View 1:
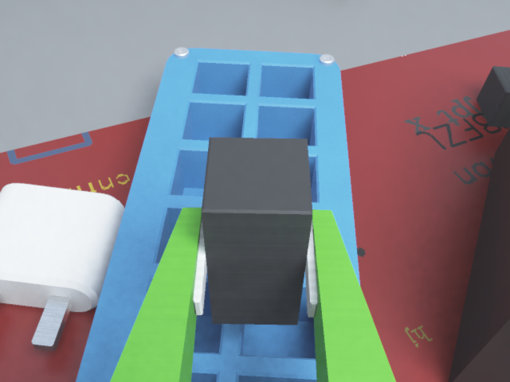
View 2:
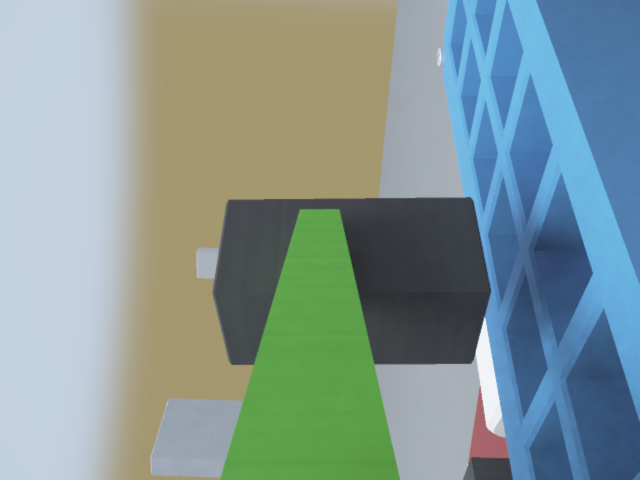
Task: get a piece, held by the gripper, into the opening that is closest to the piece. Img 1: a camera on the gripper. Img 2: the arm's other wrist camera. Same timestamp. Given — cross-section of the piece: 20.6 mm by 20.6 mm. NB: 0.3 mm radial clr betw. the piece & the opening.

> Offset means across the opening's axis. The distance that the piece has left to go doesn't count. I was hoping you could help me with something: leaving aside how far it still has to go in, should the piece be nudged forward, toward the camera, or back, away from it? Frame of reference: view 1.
forward

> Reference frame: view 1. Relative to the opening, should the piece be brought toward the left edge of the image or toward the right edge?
It should be brought toward the right edge.

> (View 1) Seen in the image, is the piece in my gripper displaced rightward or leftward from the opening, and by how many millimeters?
Leftward, 7.5 mm

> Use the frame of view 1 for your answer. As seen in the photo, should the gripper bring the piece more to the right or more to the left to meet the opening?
It should bring it more to the right.

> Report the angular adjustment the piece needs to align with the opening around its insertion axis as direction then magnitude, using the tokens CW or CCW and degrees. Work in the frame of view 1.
CW 2
